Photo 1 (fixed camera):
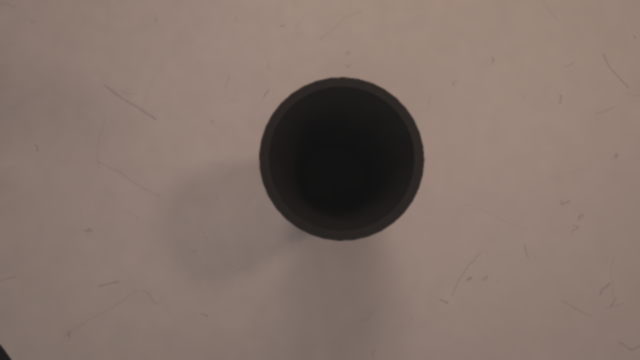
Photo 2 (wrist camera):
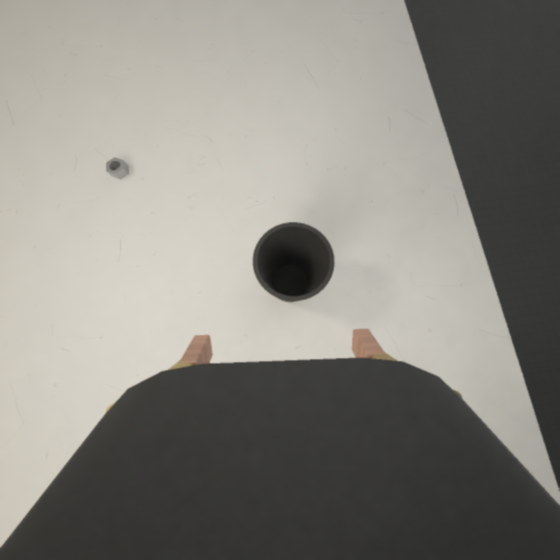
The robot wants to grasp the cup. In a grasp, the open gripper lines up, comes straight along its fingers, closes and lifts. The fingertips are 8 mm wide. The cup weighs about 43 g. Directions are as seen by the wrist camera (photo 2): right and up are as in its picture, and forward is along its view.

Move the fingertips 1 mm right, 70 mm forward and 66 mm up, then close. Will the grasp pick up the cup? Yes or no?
No
